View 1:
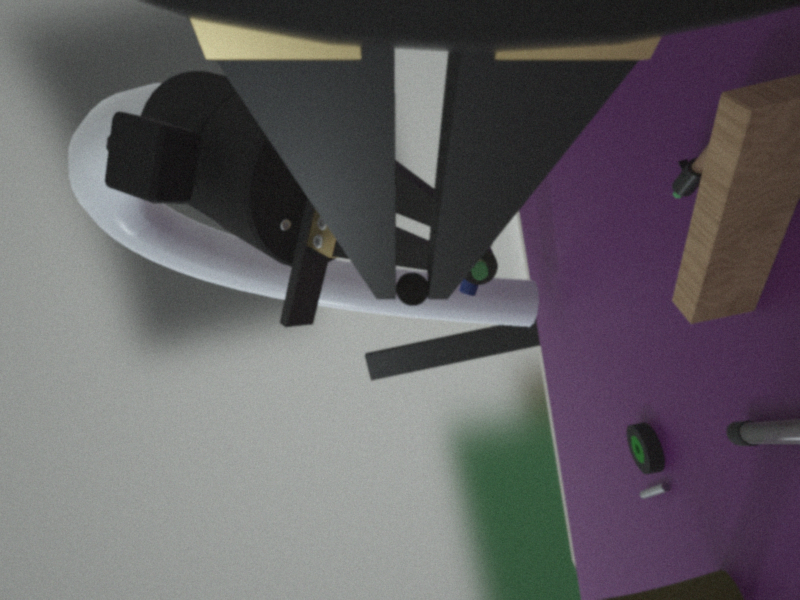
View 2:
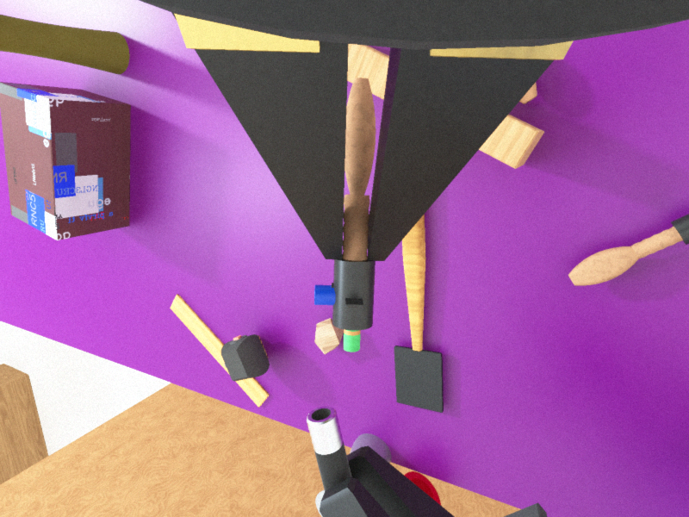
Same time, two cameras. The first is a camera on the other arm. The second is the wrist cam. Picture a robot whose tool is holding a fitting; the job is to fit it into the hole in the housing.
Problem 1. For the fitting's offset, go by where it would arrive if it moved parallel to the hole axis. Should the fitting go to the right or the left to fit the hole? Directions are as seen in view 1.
It should go to the left.

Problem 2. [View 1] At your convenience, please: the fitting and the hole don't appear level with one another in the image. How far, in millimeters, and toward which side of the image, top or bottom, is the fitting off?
Toward the top, 3.9 mm

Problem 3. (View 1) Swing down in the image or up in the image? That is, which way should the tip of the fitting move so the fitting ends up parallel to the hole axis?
Up

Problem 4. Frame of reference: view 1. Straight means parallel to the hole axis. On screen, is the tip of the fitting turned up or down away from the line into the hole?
down

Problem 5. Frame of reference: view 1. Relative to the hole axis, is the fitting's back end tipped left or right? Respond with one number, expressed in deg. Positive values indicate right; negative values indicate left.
6
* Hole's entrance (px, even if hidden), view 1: [409, 286]
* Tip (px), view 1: [480, 272]
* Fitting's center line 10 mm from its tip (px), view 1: [478, 265]
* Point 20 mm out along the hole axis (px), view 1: [408, 284]
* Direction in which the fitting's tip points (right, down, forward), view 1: [-0.10, 0.27, -0.96]
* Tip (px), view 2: [351, 348]
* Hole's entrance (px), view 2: [321, 414]
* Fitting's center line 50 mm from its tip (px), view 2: [358, 165]
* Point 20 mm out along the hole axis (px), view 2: [302, 338]
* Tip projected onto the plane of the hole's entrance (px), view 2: [356, 371]
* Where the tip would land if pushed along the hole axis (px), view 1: [484, 272]
